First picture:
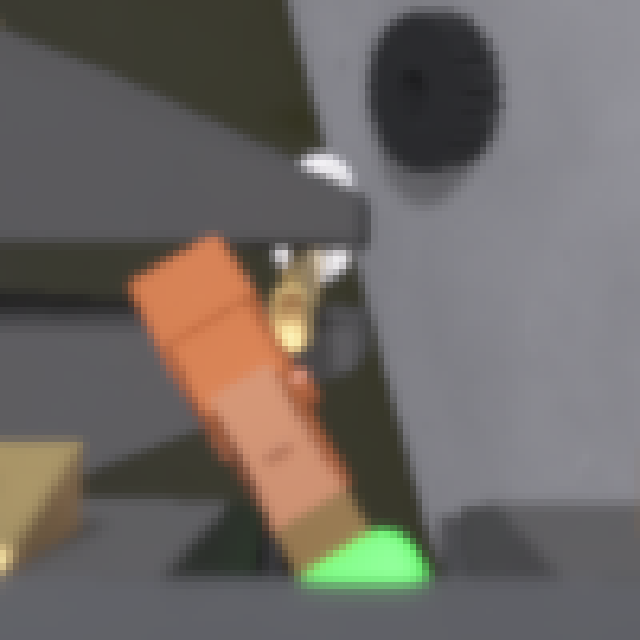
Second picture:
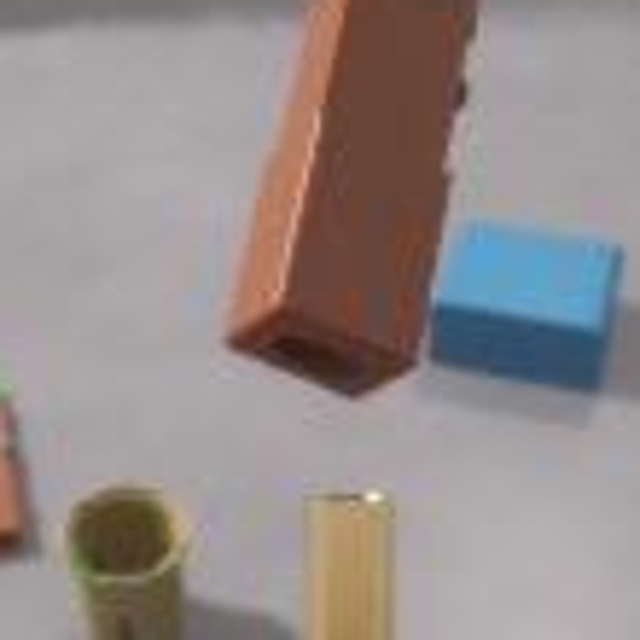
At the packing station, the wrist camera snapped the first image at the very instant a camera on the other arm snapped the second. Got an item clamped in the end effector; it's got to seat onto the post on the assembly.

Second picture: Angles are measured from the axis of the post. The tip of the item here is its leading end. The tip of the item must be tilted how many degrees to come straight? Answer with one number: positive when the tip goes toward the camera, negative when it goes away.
-16°

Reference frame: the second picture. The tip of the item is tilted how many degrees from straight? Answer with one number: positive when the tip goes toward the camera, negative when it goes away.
+16°

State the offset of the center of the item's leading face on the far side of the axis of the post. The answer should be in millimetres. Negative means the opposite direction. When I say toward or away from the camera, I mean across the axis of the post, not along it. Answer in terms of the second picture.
-7

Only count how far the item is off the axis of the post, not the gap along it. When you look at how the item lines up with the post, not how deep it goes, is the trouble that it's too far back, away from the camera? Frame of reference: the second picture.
No

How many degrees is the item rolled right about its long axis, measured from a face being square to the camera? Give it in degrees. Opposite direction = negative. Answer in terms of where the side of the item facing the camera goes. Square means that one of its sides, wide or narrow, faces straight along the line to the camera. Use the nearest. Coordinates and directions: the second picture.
+24

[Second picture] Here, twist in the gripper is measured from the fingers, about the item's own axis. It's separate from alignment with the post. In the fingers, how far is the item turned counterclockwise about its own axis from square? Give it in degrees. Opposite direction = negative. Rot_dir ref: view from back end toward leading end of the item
+27

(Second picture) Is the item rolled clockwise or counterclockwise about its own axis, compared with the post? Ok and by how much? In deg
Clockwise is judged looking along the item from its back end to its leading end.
counterclockwise, 29°

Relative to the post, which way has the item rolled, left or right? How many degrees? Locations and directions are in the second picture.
right, 29°
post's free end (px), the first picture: (291, 319)
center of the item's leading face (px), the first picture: (202, 311)
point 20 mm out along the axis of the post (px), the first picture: (281, 360)
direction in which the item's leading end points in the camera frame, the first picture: [-0.28, -0.18, 0.94]
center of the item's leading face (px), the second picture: (318, 358)
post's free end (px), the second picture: (349, 494)
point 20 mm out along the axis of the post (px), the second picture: (349, 229)
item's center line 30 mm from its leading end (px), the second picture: (391, 14)
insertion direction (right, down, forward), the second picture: [0.00, 0.99, -0.17]
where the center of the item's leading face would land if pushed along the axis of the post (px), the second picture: (318, 485)
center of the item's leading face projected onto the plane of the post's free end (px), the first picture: (211, 295)
